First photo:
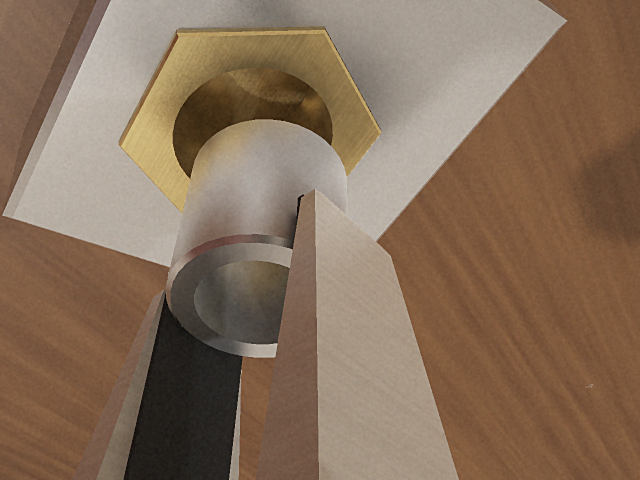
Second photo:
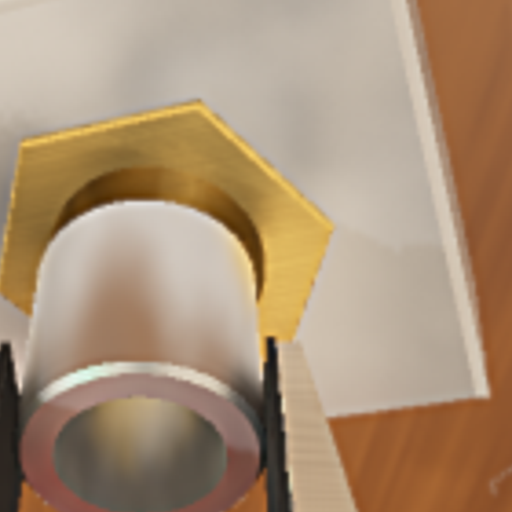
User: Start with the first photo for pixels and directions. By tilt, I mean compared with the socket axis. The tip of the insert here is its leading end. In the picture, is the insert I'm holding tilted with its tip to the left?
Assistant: No
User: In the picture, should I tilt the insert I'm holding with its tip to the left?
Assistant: Yes
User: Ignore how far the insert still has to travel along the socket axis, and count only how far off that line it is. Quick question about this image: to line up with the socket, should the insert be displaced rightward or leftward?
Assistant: It should be displaced leftward.
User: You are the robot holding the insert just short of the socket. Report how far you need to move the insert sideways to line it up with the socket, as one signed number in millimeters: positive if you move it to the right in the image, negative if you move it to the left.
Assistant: -1.3 mm
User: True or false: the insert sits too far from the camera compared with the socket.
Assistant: True
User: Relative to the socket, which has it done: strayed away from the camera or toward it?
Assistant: away
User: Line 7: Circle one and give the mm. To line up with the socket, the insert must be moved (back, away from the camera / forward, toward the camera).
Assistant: Forward, toward the camera, 2.4 mm
